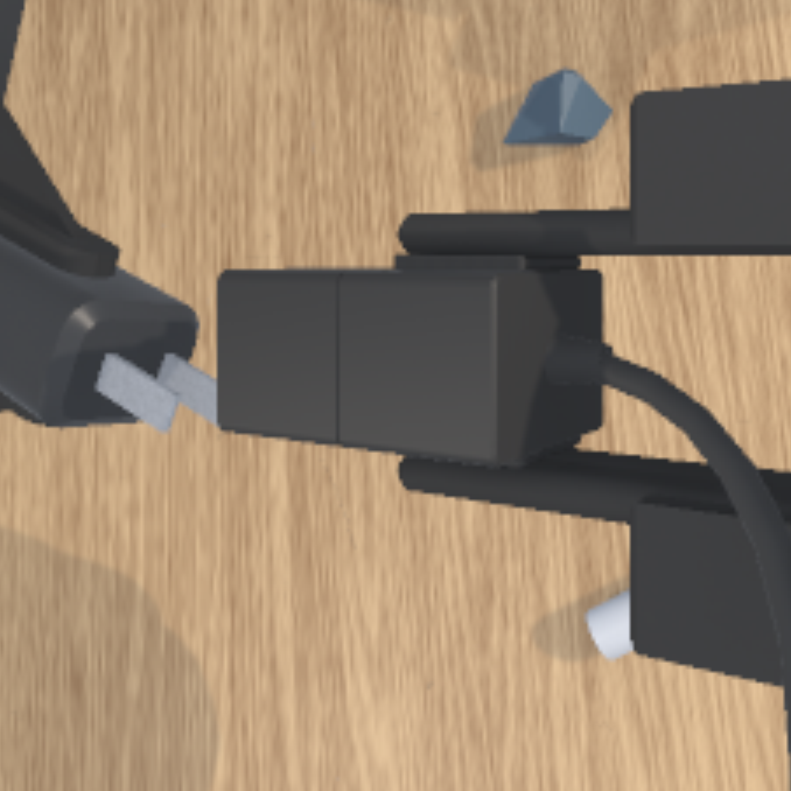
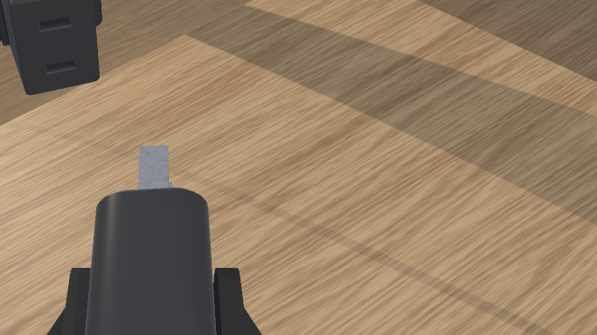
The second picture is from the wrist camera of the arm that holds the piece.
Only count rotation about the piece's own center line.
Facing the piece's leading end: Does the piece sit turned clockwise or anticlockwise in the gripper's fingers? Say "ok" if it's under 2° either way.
clockwise

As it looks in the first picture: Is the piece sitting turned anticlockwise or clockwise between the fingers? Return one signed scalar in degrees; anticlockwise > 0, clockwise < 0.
-6

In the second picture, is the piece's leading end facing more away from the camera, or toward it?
away

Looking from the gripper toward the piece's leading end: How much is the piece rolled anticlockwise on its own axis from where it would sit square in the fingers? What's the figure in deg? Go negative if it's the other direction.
6
